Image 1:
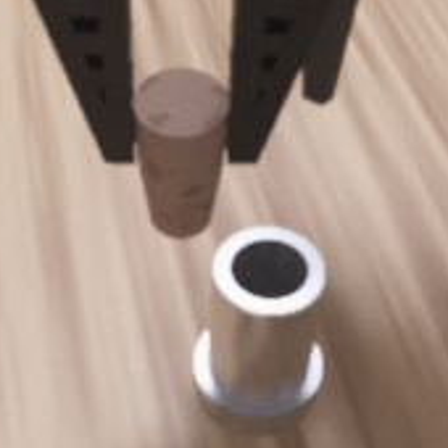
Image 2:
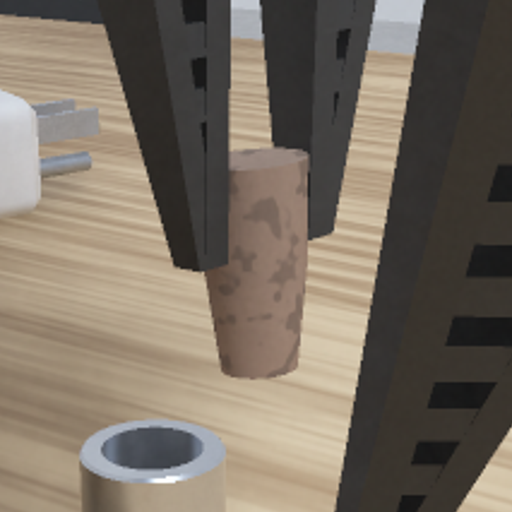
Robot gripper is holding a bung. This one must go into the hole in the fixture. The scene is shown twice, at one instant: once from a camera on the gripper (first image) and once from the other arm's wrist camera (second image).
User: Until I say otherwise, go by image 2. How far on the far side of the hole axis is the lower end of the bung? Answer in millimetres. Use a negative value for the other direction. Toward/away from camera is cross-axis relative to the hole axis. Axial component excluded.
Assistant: 5.8
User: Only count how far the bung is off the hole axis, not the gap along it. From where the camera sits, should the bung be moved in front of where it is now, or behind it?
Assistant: in front
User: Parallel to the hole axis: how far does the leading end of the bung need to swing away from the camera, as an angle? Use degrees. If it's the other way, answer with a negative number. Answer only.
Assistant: 4
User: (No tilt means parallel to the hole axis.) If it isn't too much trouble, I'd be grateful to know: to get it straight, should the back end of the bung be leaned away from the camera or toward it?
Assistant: Toward
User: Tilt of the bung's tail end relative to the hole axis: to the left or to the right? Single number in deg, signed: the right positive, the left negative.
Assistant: -3
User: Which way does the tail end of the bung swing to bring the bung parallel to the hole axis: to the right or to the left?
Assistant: right
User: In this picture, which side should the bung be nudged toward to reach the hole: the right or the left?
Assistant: It should be nudged toward the left.
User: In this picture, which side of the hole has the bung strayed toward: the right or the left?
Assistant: It has strayed toward the right.
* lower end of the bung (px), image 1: (180, 214)
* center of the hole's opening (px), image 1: (269, 268)
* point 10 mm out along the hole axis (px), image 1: (274, 222)
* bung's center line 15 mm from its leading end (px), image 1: (181, 144)
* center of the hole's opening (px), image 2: (152, 447)
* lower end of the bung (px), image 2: (259, 366)
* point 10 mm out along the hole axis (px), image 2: (150, 365)
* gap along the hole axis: 7.4 mm
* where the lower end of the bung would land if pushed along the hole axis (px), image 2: (258, 426)
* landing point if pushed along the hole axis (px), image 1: (180, 248)
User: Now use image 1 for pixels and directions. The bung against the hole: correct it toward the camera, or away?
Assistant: toward the camera
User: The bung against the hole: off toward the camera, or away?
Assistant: away
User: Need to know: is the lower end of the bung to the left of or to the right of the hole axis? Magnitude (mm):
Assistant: left, 13.3 mm
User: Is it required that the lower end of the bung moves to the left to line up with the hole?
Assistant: no
